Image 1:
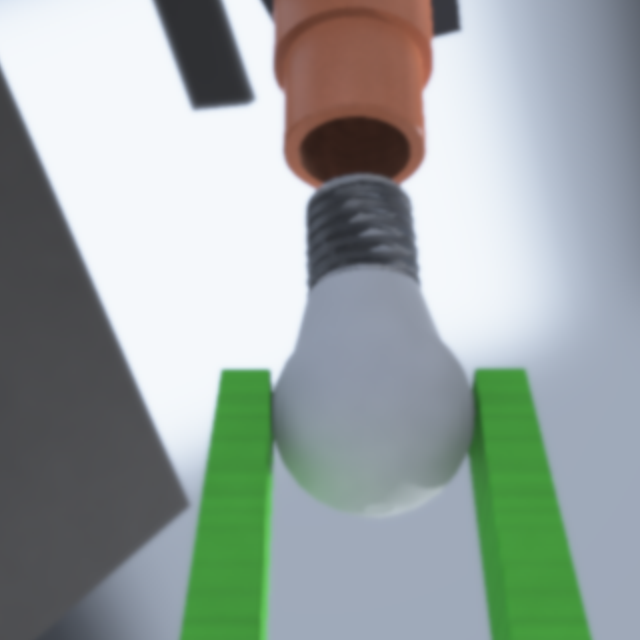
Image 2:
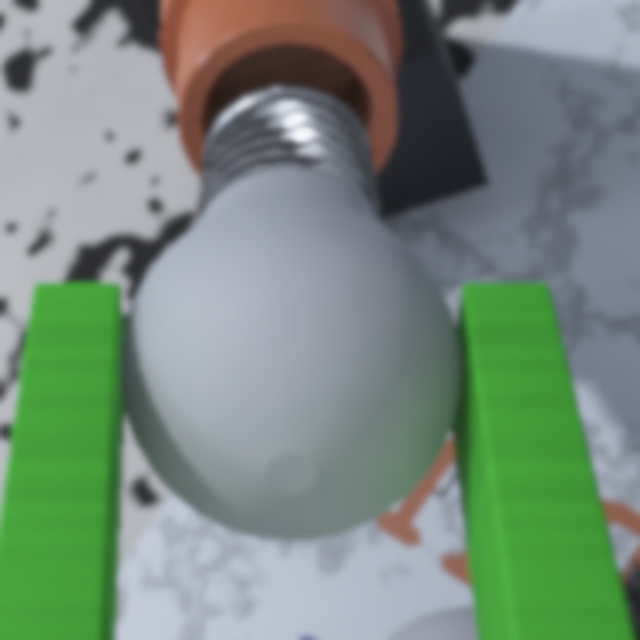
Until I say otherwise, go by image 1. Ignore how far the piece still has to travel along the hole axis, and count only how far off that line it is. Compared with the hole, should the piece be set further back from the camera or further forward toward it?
Further forward
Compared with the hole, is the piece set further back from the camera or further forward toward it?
Further back
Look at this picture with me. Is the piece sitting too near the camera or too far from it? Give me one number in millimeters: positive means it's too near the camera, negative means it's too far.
-0.7 mm
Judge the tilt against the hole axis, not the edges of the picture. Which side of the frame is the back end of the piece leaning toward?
Right
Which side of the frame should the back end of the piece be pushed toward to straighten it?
Left
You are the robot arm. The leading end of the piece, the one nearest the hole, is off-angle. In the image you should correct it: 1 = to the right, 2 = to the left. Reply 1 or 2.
1
